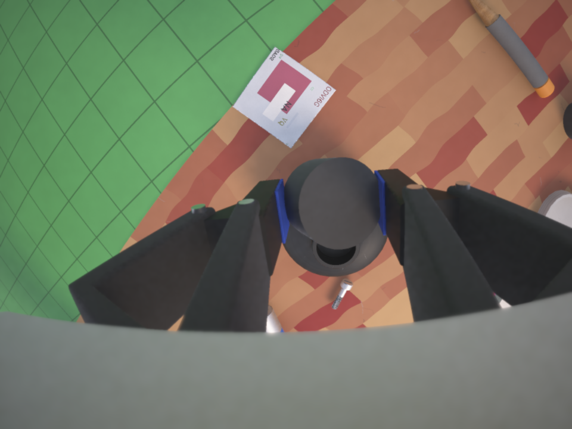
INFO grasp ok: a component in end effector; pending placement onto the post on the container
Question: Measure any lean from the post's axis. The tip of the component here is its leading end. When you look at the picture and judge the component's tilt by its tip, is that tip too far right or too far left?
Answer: The tip is too far left.
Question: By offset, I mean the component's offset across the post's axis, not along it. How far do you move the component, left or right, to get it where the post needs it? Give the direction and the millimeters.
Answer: 6.0 mm right
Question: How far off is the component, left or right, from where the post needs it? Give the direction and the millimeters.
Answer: 6.0 mm left
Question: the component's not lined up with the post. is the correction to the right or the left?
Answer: to the right
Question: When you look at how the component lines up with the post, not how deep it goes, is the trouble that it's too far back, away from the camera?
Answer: No
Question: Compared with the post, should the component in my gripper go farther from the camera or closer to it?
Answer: It should go farther from the camera.
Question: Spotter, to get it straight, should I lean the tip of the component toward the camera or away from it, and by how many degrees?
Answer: Toward the camera, 11°
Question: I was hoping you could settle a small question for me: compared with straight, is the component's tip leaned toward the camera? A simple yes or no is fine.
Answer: No
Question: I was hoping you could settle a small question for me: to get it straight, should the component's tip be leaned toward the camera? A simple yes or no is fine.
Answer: Yes
